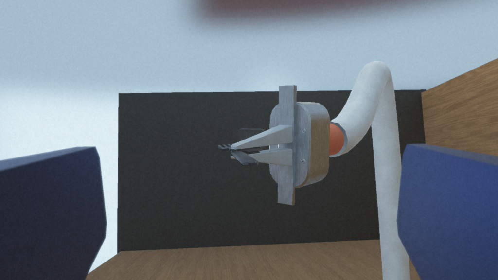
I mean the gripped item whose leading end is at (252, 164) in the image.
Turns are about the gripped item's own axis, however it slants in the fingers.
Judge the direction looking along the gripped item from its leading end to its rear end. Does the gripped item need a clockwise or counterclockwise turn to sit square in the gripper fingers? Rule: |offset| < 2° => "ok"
Clockwise
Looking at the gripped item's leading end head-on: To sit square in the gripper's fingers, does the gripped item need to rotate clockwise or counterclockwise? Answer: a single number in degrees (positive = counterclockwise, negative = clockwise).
-5
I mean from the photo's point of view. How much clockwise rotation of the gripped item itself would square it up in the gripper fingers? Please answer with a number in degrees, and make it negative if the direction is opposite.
+5
